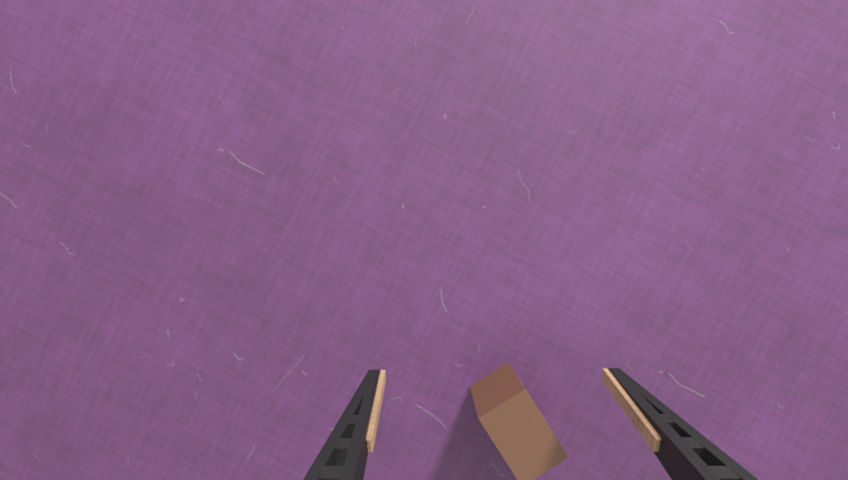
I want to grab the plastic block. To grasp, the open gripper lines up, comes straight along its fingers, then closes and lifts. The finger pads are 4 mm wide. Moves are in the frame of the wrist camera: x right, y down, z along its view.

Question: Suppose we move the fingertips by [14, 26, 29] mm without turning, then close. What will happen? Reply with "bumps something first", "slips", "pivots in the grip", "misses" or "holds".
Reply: holds
